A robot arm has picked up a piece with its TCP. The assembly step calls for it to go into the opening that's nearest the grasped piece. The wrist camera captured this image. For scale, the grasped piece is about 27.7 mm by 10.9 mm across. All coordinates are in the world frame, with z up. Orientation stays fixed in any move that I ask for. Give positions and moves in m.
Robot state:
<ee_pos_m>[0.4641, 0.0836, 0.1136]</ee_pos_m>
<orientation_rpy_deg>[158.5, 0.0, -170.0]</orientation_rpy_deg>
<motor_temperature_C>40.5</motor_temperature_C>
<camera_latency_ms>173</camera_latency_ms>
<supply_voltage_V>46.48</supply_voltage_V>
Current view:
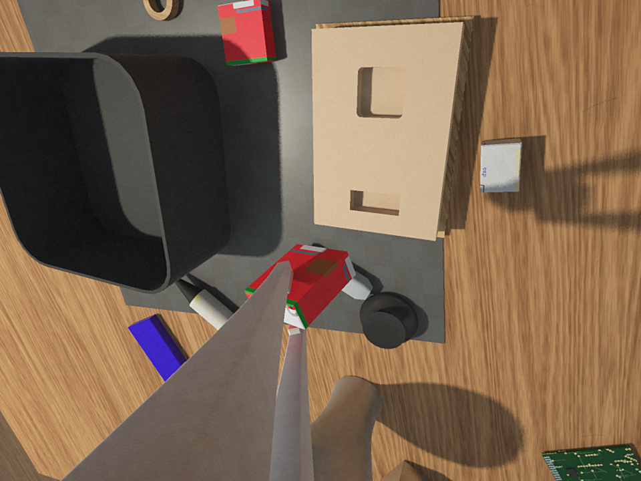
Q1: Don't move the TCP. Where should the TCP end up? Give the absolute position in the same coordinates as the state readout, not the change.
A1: [0.4641, 0.0836, 0.1136]
